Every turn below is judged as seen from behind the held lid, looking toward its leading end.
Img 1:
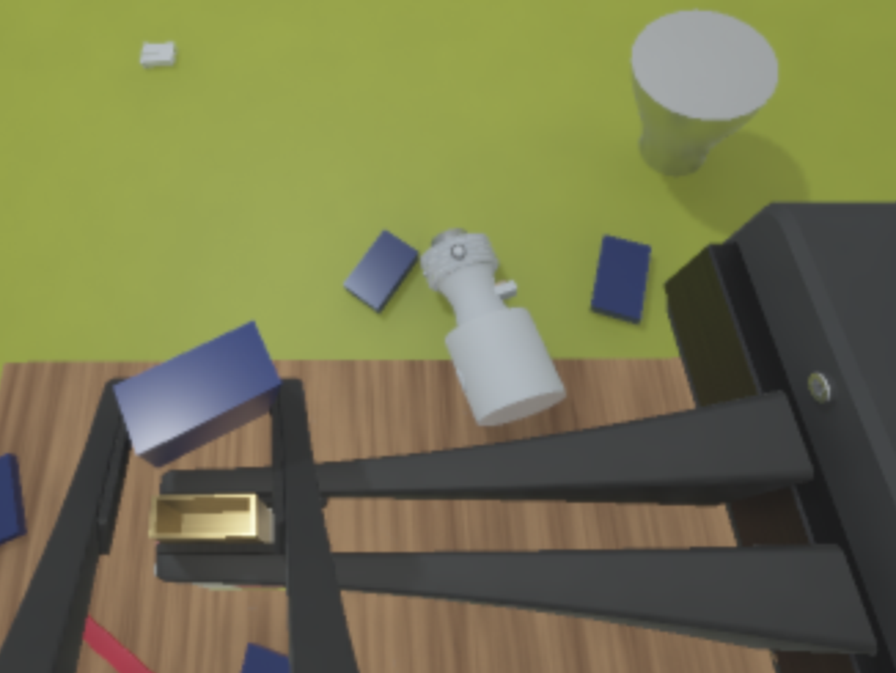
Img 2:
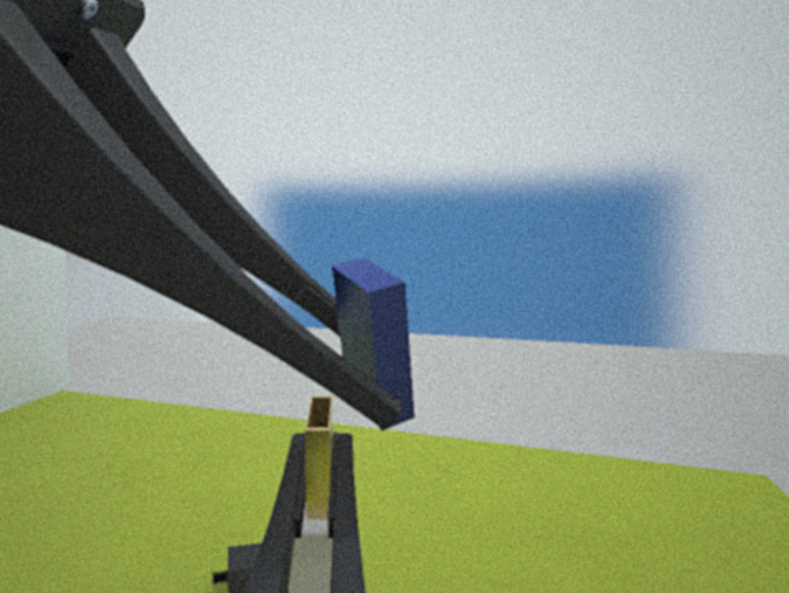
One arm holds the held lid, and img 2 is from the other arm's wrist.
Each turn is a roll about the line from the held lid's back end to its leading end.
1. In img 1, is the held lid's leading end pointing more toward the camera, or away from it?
Away
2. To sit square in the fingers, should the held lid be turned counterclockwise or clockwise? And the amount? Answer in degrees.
24.4 degrees clockwise
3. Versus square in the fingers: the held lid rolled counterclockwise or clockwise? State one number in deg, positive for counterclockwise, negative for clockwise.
+24.4
